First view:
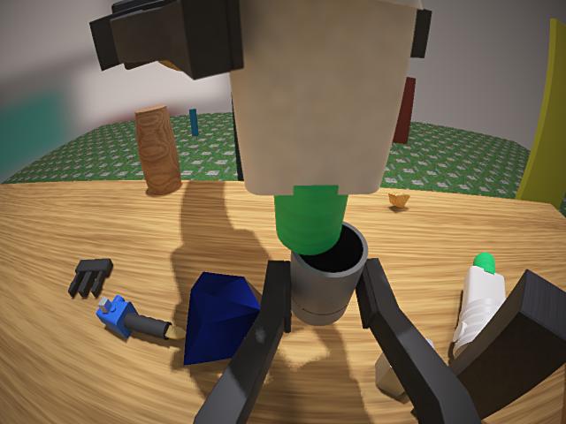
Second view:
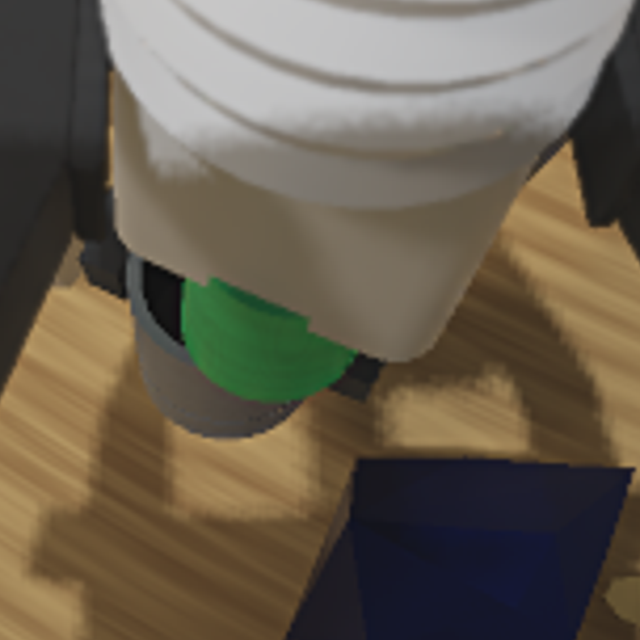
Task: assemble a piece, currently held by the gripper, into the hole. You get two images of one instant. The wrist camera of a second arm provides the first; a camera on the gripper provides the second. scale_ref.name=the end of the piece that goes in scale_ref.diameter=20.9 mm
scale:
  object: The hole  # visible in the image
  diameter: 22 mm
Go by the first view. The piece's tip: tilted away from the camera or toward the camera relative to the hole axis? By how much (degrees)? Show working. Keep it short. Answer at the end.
If it were straight, the piece would be seen about 44° from end-on
It's seen about 40° from end-on
Its tail end leans 44 - 40 = 4° toward the camera, so its tip points away from the camera
Final answer: 4° away

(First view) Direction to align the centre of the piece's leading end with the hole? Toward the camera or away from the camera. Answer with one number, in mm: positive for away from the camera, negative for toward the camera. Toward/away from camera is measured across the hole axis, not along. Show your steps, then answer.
The first view: tip at (308, 229), hole at (330, 244)
The second view: tip at (271, 322), hole at (232, 274)
Let g be the gap along the axis, d the offset away from the first view's camera, and s the offset to the right in the first view
s ≈ -7.8 mm
In the first view it looks 3.4 mm out along the axis: 0.66 g + 0.75 d + 0.05 s = 3.4
In the second view it looks -5.6 mm out along the axis: 0.35 g - 0.77 d + 0.53 s = -5.6
Solving: g = 2.4 mm, d = 3.0 mm
Final answer: -3.0

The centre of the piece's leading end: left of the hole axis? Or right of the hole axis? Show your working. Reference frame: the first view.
Tip at (308, 229), hole at (330, 244)
Gap along the axis ≈ 2.4 mm
Pushed straight in, it lands at (307, 234)
Its miss has a component of 23.8 px left
Scale that way ≈ 3.05 px/mm
Offset = 23.8 / 3.05 = 7.8 mm
Final answer: Left
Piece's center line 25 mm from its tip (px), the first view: (312, 167)
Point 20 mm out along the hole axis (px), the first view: (339, 196)
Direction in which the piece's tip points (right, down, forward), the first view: [0.02, 0.69, 0.73]
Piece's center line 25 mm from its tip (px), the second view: (296, 230)
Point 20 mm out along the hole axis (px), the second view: (235, 209)
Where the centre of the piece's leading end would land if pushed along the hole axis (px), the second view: (270, 328)

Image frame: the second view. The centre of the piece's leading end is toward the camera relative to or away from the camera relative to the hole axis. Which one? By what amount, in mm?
6.7 mm toward

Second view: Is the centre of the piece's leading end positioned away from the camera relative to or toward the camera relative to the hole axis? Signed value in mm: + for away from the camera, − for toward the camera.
-6.7
